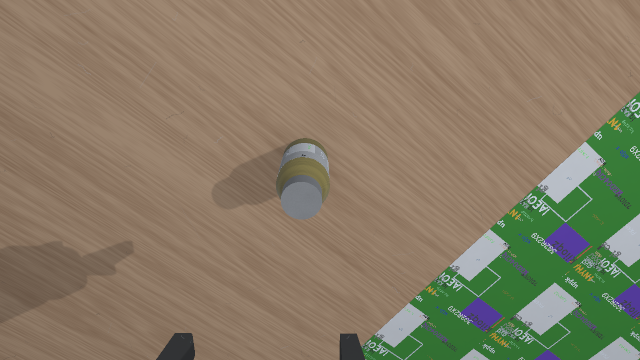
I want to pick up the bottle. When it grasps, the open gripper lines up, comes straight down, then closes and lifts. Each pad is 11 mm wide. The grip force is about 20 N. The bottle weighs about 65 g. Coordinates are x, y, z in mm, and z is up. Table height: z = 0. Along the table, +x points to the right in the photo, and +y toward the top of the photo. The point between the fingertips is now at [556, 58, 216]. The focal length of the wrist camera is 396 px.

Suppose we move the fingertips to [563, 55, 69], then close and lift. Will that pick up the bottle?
Yes
